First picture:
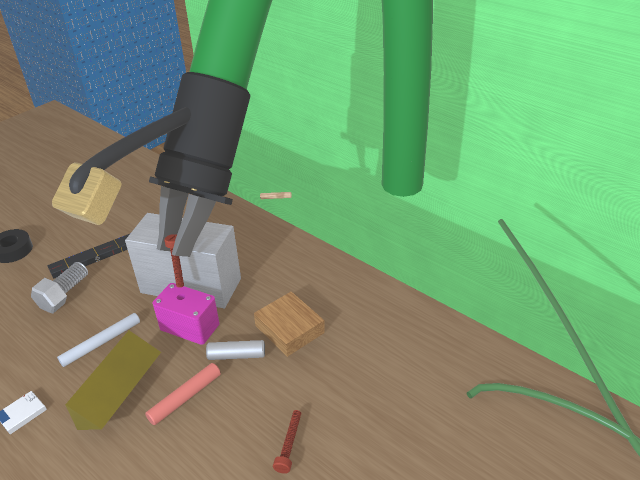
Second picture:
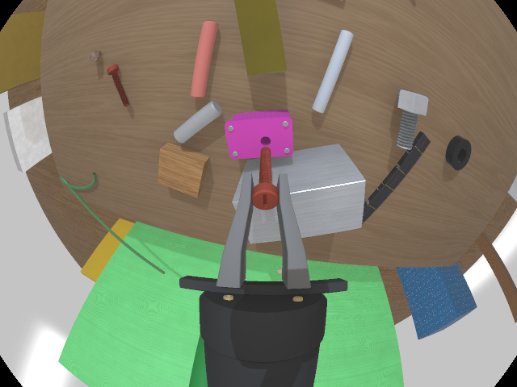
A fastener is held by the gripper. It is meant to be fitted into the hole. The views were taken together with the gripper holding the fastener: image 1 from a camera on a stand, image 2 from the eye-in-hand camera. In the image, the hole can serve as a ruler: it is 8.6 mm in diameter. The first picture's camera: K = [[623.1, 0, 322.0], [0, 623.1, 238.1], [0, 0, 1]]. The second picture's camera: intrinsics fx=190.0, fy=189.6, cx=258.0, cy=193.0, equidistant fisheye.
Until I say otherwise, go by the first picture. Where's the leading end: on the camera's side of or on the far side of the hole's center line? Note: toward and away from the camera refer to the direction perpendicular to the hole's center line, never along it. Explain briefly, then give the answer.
The first picture: leading end at [180, 285], hole at [180, 297]
The second picture: leading end at [265, 150], hole at [265, 141]
Let g be the gap along the axis, d the offset away from the first picture's camera, and s the offset to the right in the first picture
s ≈ 2.0 mm
In the first picture it looks 11.3 mm out along the axis: 0.73 g + 0.68 d = 11.3
In the second picture it looks 1.6 mm across the axis (right is positive): 0.86 d - 0.5 s = 1.6
Solving: g = 12.7 mm, d = 3.0 mm
=> far side
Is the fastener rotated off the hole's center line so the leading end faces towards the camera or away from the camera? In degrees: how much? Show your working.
If it were straight, the fastener would be seen about 48° from end-on
It's seen about 56° from end-on
Its back end leans 56 - 48 = 8° away from the camera, so its leading end points towards the camera
=> towards, 8°
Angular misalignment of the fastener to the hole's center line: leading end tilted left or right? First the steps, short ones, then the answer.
Leading end at [180, 285]
50 mm back along its center line: [173, 243]
If it were straight, that would be at [171, 247]
The difference has a component of 2.8 px right
At about 1.07 px/mm, that's 2.8 / 1.07 = 2.6 mm
Its back end leans asin(2.6 / 50) = 3° that way, so its leading end points left
=> left
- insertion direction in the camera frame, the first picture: [0.03, 0.77, 0.63]
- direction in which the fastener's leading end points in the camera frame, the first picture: [0.02, 0.85, 0.52]
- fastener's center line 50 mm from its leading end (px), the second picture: [265, 193]
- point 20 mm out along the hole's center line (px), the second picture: [263, 150]
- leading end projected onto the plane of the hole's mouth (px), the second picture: [266, 145]
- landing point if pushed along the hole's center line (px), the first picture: [182, 294]
